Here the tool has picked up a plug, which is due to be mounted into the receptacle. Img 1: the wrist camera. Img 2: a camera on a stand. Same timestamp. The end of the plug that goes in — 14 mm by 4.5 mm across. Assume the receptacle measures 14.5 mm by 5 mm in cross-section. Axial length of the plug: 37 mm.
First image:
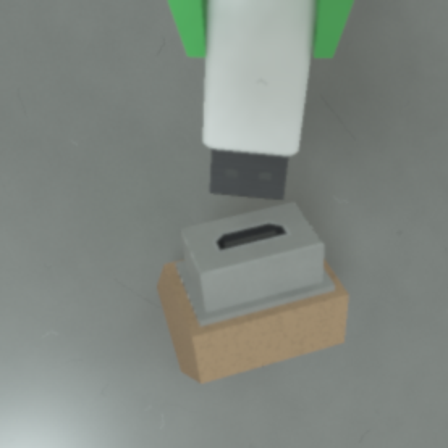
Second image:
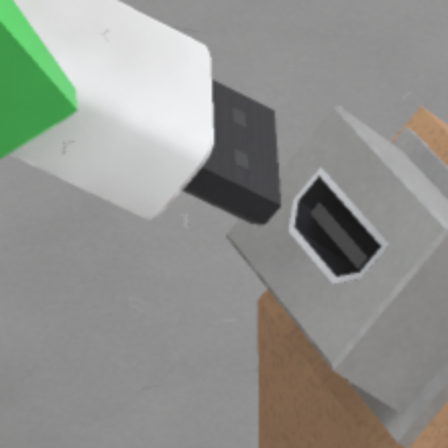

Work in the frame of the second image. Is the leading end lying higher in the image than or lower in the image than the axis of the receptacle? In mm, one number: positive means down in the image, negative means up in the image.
-0.8
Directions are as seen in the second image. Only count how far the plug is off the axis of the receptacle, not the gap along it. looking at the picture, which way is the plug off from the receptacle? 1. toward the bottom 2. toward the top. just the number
2
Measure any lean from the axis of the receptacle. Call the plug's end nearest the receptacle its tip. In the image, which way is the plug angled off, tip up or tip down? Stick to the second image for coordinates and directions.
Tip up
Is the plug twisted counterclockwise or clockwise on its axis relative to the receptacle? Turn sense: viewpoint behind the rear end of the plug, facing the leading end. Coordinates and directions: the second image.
clockwise
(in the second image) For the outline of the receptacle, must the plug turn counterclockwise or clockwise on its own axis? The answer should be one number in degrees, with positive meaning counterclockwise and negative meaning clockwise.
20
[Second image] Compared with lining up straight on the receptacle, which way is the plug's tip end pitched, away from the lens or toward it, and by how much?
Toward the lens, 13°
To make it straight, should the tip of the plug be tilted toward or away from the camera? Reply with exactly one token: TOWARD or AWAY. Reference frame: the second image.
AWAY
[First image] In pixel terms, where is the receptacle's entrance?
(250, 235)
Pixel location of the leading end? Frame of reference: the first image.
(246, 193)
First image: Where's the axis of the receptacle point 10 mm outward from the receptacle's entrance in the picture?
(247, 192)
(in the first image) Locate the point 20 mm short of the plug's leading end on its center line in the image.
(256, 77)
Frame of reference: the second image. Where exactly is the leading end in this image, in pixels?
(265, 174)
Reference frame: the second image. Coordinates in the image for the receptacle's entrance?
(332, 231)
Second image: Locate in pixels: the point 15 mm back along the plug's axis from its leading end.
(125, 105)
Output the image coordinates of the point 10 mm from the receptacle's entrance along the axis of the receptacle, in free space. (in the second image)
(260, 182)
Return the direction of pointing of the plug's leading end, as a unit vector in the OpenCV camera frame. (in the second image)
[0.75, 0.46, 0.48]
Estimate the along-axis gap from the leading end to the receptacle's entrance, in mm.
10.4
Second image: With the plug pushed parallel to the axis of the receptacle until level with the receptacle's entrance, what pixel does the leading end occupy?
(340, 225)
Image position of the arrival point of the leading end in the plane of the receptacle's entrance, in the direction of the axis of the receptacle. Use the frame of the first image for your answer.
(249, 238)
